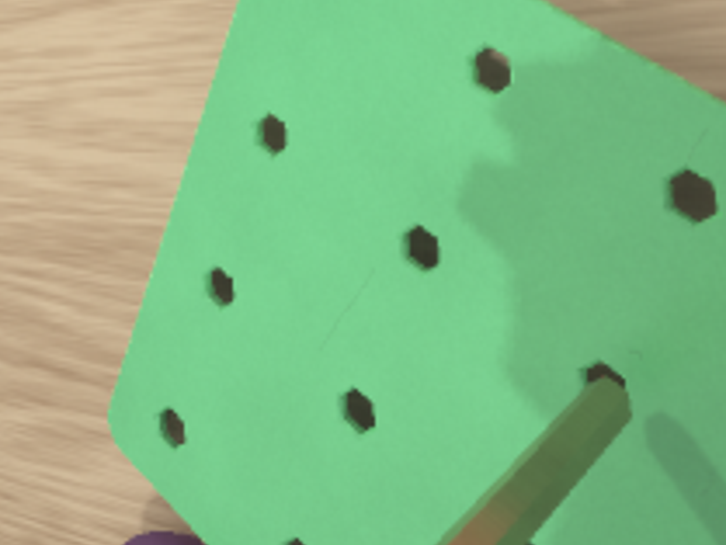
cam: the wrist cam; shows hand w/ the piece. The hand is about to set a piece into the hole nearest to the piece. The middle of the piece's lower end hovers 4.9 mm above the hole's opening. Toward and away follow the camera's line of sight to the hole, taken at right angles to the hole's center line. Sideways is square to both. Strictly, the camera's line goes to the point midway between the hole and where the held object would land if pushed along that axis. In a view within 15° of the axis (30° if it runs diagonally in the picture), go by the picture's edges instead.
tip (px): [610, 400]
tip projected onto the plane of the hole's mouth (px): [627, 384]
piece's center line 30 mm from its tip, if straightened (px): [481, 521]
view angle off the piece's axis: 35°
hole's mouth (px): [602, 390]

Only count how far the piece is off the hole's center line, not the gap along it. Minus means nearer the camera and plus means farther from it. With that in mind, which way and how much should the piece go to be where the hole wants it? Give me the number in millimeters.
+3.4 mm

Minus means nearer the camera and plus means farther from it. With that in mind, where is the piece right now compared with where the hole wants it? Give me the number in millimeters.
-3.4 mm

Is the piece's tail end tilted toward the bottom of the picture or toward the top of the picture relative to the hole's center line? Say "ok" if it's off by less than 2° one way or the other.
down

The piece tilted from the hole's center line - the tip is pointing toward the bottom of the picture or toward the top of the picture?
up
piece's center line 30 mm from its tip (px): [491, 533]
